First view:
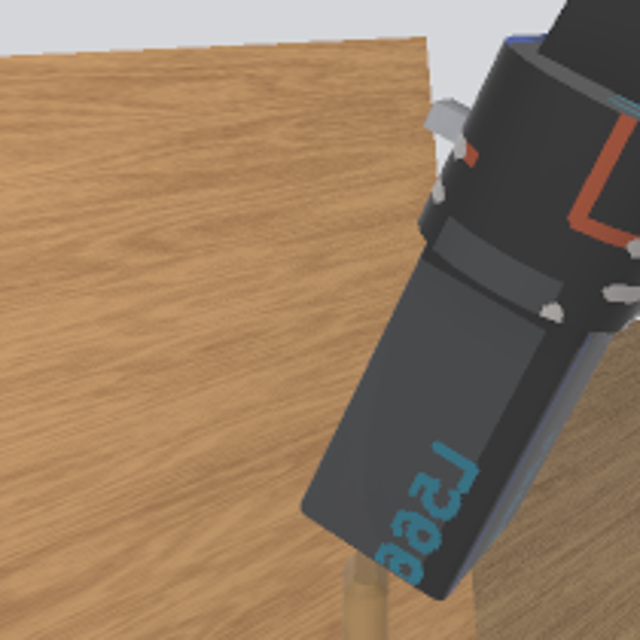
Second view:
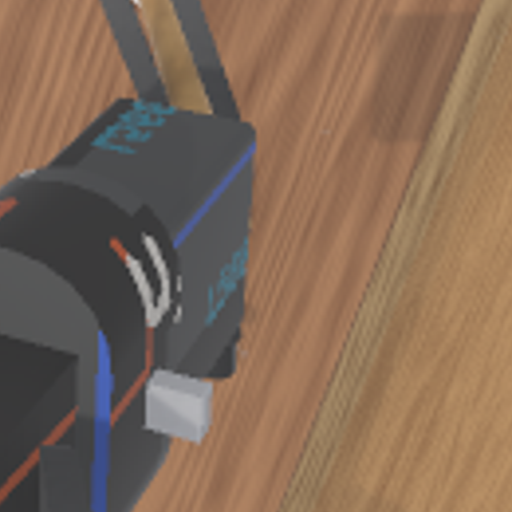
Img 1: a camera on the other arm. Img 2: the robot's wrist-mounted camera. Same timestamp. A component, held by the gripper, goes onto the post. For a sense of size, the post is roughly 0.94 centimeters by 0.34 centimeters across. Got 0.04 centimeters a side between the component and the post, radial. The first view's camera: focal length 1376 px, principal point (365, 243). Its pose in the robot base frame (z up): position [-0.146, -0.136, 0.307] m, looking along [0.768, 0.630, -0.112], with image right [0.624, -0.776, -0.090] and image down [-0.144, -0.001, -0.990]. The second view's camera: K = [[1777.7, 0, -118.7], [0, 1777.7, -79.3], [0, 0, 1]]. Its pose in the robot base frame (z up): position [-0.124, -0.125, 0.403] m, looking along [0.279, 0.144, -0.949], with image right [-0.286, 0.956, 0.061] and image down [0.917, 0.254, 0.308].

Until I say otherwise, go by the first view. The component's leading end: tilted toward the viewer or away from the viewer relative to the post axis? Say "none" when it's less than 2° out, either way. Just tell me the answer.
Away
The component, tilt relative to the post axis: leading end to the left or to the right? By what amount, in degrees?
24° left
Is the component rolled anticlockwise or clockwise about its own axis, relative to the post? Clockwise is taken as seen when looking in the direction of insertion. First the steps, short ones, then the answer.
Across its leading end, its midline runs from (344, 471) to (481, 558)
Matched to the post, that would run from (337, 483) to (485, 544)
So it's rolled about 21° clockwise
Answer: Clockwise
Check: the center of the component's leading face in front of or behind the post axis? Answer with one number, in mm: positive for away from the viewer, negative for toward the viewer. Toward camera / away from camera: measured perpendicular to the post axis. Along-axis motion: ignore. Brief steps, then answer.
The first view: leading end at (411, 514), post at (365, 567)
The second view: leading end at (179, 210), post at (222, 199)
Let g be the gap along the axis, d the offset away from the first view's camera, and s the offset to the right in the first view
s ≈ 3.4 mm
In the first view it looks 3.8 mm out along the axis: 0.95 g + 0.33 d - 0.01 s = 3.8
In the second view it looks -0.1 mm out along the axis: 0.51 g + 0.86 d + 0.03 s = -0.1
Solving: g = 5.2 mm, d = -3.3 mm
Answer: -3.3
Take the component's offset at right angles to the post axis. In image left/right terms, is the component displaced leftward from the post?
No
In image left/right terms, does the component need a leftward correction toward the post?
Yes
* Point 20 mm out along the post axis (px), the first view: (365, 305)
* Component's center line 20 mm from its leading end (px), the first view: (533, 279)
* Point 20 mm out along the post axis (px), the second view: (266, 336)
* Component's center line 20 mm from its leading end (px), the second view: (85, 321)
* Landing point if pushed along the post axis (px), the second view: (170, 179)
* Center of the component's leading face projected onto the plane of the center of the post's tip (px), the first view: (411, 582)
